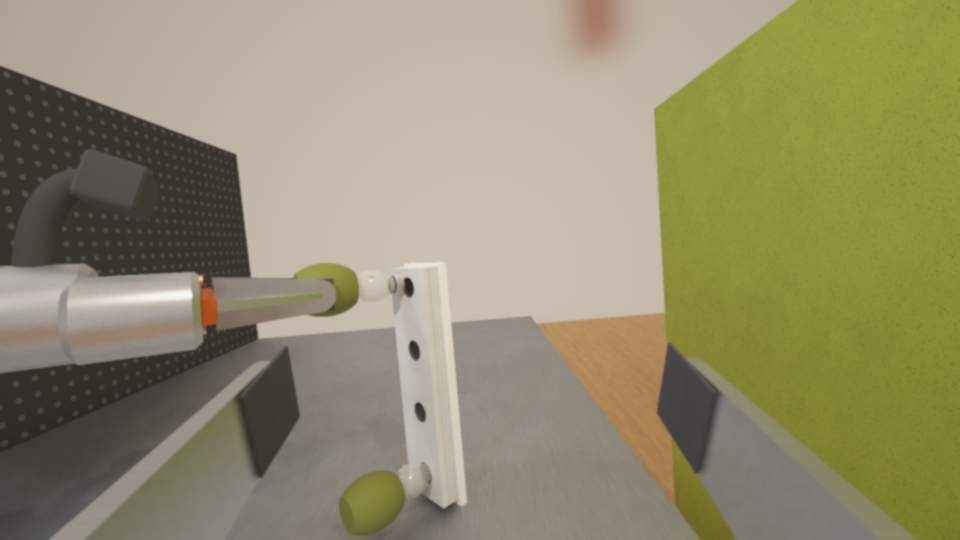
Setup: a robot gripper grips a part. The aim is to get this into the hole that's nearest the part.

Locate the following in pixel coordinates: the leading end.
(400, 284)

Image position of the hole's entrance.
(408, 287)

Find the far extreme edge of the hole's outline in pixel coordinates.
(402, 288)

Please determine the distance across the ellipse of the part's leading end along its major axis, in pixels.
17

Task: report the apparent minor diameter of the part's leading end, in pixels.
7

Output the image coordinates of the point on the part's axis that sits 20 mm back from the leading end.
(374, 286)

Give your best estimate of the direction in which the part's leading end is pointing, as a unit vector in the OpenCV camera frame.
[0.82, -0.05, 0.57]

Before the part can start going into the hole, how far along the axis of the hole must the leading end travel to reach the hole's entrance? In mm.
1.1 mm

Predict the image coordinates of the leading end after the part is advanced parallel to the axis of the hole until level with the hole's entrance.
(402, 283)

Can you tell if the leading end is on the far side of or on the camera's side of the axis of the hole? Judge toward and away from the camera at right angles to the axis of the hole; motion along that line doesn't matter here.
Far side

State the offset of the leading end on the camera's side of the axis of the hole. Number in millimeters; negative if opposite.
-7.4

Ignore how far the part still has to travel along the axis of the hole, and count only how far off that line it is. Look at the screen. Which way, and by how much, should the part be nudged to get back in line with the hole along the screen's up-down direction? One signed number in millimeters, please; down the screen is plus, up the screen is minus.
+3.2 mm

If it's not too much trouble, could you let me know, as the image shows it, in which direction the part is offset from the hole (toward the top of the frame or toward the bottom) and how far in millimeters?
Toward the top of the frame, 3.2 mm

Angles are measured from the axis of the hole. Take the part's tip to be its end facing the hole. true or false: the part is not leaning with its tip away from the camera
true

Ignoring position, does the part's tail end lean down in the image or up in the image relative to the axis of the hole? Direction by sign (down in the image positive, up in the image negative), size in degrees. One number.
-4

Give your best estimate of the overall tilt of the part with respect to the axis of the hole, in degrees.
9
